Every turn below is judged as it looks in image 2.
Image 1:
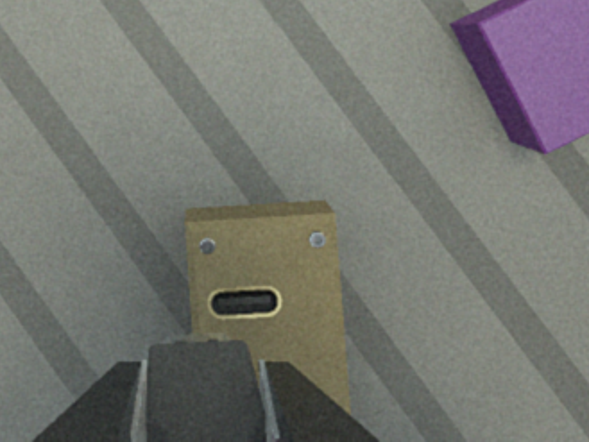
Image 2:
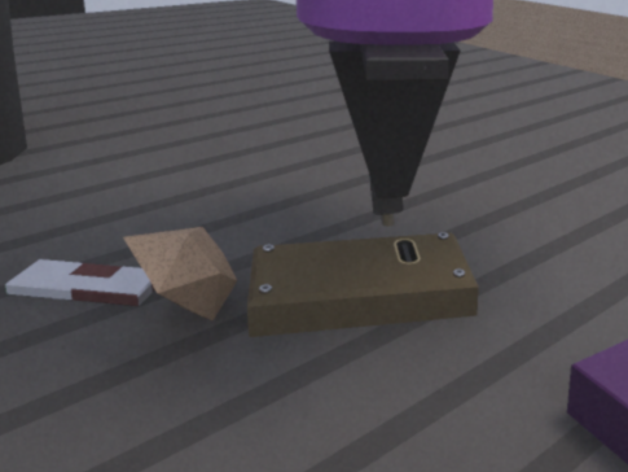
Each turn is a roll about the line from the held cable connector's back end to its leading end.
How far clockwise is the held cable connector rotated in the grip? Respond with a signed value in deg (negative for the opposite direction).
0
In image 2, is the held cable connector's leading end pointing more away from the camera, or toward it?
away
